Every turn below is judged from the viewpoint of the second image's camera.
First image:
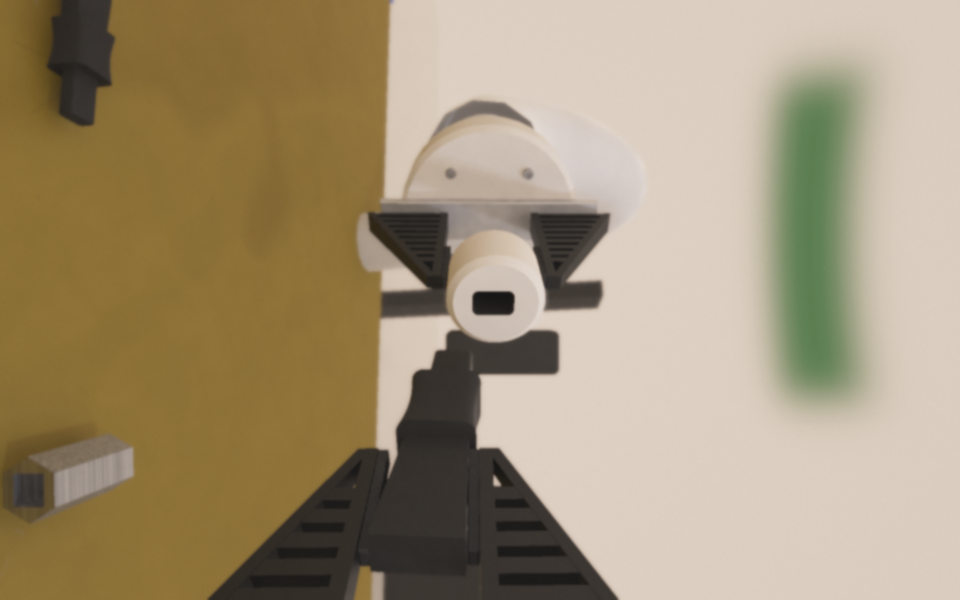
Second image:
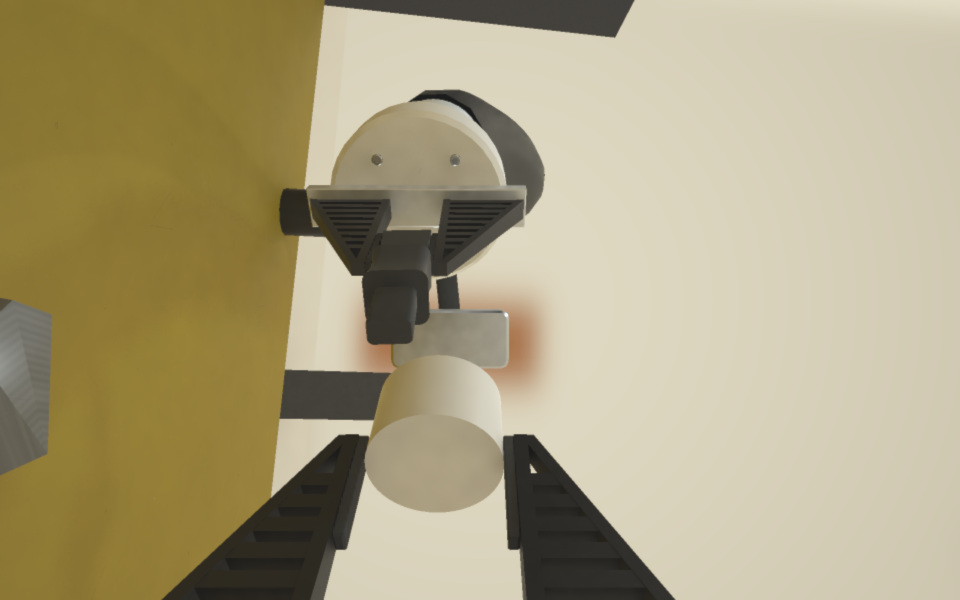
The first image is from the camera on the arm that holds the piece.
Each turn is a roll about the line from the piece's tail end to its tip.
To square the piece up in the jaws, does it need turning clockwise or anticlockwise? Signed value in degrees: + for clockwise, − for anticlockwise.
0

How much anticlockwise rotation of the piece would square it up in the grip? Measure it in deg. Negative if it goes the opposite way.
0
